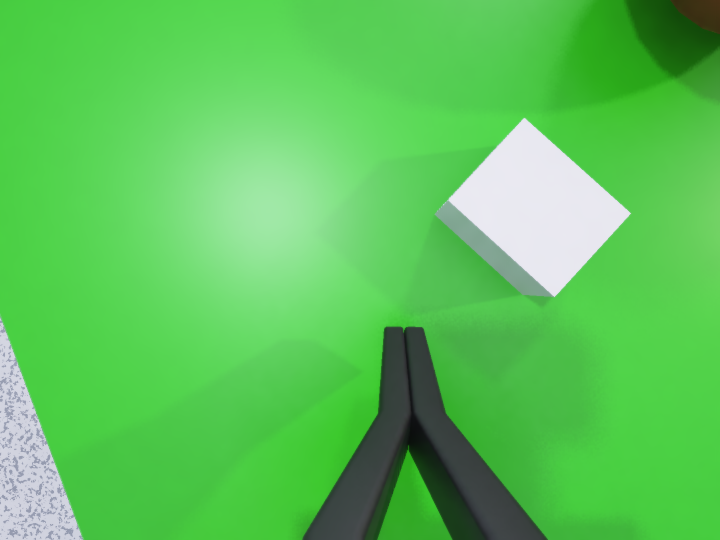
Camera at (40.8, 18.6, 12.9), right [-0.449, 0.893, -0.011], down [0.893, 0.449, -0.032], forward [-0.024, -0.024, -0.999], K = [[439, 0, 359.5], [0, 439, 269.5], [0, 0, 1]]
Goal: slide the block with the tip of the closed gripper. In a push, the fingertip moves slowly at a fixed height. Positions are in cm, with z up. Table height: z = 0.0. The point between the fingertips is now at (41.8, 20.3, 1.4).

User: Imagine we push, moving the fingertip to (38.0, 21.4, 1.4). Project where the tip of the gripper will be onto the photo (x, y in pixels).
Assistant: (506, 235)

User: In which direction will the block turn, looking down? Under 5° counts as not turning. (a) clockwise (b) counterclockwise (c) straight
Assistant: c
